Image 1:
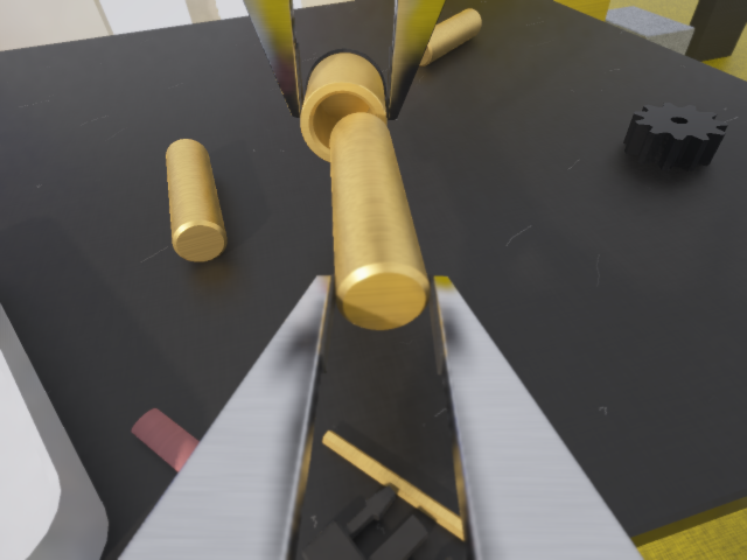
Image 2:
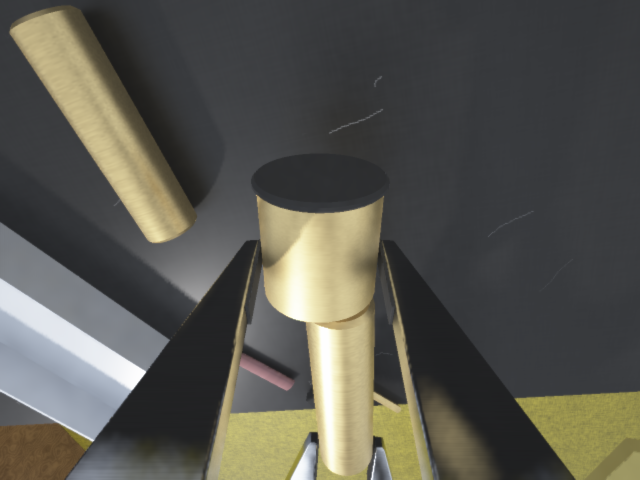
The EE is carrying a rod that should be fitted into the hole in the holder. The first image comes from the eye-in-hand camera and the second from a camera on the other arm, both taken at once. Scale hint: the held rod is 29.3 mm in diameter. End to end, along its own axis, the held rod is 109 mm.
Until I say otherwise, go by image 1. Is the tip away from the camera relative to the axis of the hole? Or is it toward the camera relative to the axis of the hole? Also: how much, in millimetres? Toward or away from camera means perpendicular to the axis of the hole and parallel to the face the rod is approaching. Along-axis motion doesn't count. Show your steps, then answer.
Image 1: tip at (360, 140), hole at (343, 126)
Image 2: tip at (339, 300), hole at (319, 285)
Let g be the gap along the axis, d the offset away from image 1's camera, and s the offset to the right in image 1
s ≈ 8.2 mm
In image 1 it looks 5.8 mm out along the axis: 0.41 g + 0.91 d - 0.04 s = 5.8
In image 2 it looks 6.3 mm out along the axis: 0.79 g - 0.61 d - 0.02 s = 6.3
Solving: g = 9.9 mm, d = 2.3 mm
Answer: away, 2.3 mm
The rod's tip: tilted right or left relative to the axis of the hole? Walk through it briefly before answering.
Tip at (360, 140)
50 mm back along its center line: (368, 197)
If it were straight, that would be at (360, 197)
The difference has a component of 8.5 px right
At about 2.5 px/mm, that's 8.5 / 2.5 = 3.4 mm
Its rear end leans asin(3.4 / 50) = 4° that way, so its tip points left
Answer: left
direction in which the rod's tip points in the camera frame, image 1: [-0.09, -0.68, 0.72]
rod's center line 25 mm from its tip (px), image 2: (341, 343)
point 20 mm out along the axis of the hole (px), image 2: (319, 323)
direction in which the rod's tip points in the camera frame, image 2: [-0.06, -0.85, -0.52]
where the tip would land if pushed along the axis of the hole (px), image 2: (340, 281)
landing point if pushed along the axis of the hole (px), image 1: (360, 131)
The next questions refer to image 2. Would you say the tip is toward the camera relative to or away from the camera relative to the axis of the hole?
away
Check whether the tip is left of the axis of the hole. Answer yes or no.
no
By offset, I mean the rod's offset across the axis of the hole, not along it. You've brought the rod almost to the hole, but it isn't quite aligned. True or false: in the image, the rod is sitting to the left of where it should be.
False
